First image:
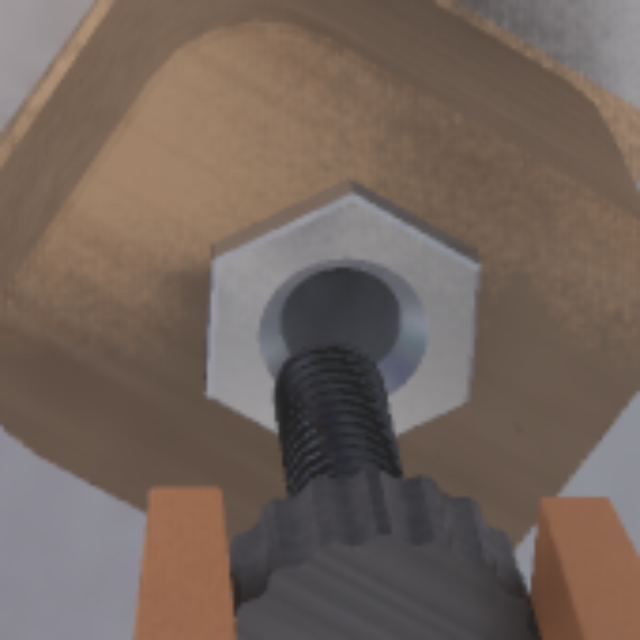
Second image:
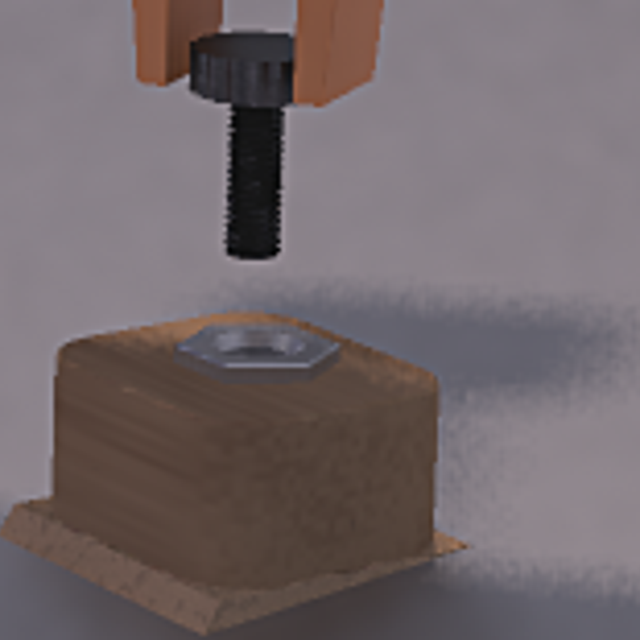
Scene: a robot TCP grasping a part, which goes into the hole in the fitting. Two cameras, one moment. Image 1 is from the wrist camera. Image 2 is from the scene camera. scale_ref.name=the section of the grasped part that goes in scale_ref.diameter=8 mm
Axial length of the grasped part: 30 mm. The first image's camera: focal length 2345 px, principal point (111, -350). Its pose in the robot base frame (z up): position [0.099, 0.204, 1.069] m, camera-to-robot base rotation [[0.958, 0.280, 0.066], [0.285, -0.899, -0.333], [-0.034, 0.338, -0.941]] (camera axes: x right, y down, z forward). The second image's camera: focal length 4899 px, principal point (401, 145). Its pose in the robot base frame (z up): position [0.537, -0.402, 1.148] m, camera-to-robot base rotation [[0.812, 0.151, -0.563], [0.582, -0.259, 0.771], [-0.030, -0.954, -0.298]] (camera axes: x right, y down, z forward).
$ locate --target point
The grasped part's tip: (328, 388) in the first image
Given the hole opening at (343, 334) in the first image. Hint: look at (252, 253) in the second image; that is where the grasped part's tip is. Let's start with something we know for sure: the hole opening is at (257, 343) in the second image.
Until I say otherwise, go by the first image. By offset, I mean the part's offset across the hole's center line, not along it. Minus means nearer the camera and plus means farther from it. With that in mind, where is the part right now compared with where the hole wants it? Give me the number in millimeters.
-3.5 mm
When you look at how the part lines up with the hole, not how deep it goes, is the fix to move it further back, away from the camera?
Yes
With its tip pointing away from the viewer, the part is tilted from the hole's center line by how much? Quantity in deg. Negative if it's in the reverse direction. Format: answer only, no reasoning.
0
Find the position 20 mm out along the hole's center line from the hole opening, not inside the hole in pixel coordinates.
(376, 497)
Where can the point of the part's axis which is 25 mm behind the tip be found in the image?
(371, 625)
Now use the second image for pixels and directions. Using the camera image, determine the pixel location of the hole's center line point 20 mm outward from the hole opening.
(262, 204)
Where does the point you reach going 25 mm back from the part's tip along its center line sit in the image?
(258, 78)
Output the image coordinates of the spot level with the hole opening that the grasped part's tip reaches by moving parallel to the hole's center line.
(249, 335)
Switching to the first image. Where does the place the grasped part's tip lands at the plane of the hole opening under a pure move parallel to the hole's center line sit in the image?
(311, 298)
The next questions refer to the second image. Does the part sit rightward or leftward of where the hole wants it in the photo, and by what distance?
Leftward, 1.3 mm
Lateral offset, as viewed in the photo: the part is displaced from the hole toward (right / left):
Left
